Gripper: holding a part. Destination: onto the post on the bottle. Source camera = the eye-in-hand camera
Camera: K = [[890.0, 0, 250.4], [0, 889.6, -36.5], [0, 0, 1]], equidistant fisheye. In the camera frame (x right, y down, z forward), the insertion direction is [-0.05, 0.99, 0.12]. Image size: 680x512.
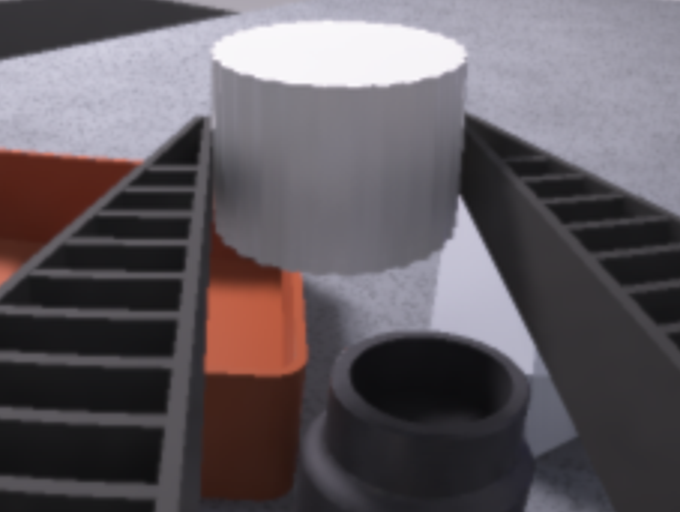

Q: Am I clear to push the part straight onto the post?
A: Not yet. Tilt the part's top 3 degrees right and 2 degrees away from the camera, pivoting on its lower end. Shift the part 0.0211 m right and 0.0020 m towards the camera. Then push it straight on.
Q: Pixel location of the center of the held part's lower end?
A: (335, 218)
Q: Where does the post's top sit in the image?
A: (431, 377)
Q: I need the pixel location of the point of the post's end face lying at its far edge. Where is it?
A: (432, 330)
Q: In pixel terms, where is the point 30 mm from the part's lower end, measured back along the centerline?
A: (339, 56)
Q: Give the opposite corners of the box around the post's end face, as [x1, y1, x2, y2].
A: [335, 330, 526, 434]
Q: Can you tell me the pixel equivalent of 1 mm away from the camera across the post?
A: 2.8
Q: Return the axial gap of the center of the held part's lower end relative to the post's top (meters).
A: 0.0303 m
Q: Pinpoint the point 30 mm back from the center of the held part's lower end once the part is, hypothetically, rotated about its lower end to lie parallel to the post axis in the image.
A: (348, 55)
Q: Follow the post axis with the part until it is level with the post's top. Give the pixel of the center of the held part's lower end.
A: (321, 360)
